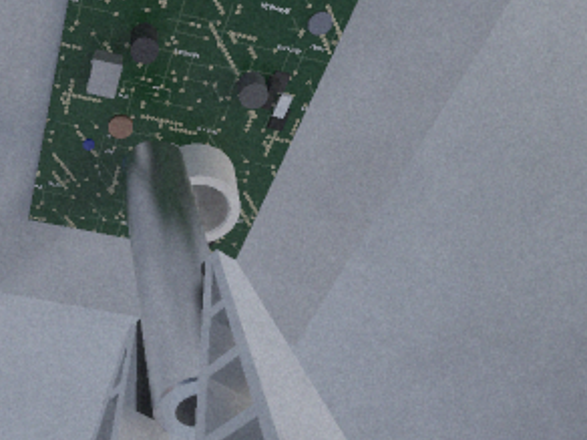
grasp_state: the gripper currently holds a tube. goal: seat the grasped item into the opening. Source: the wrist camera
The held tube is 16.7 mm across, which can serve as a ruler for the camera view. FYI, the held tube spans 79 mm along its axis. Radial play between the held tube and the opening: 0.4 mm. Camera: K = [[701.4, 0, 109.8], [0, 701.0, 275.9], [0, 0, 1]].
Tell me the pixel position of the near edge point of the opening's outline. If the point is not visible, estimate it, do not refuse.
(196, 186)
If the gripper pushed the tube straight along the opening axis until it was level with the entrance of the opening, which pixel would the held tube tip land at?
(153, 158)
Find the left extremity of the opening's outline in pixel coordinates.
(165, 213)
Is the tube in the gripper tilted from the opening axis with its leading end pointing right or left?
Left
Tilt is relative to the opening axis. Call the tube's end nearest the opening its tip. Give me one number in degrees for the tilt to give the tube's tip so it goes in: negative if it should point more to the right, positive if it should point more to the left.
-5.4°
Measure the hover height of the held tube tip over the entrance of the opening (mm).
4.9 mm
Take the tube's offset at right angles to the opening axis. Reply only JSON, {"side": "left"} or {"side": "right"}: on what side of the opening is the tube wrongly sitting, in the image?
{"side": "left"}
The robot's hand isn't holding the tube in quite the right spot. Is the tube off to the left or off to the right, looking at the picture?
It's off to the left.
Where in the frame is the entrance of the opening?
(197, 211)
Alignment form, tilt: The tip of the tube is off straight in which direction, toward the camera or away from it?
The tip is off straight by 2.7° away from the camera.
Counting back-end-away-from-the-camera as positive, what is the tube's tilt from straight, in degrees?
-2.7 degrees
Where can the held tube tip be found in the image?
(153, 169)
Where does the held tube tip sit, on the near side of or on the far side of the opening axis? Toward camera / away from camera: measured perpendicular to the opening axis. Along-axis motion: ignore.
Near side
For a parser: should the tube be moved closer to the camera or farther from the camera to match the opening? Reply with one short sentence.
It should be moved farther from the camera.
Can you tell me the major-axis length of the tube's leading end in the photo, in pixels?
65 px
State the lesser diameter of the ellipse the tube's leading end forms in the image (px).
55 px
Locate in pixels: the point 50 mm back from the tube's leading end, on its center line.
(179, 298)
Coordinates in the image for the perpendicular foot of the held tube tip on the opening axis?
(198, 222)
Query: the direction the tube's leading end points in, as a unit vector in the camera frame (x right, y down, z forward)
[-0.06, -0.64, 0.76]
